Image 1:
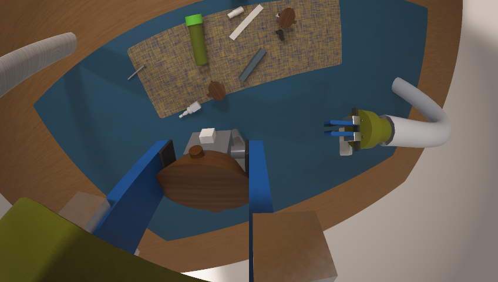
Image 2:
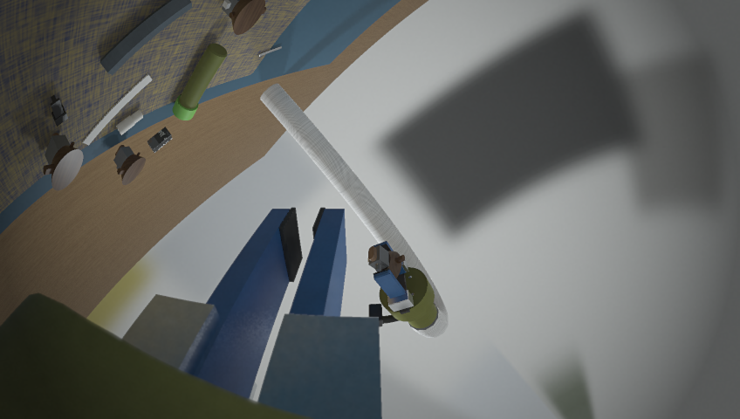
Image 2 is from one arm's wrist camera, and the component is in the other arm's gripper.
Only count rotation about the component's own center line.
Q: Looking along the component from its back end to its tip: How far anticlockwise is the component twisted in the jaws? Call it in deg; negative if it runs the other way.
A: 5
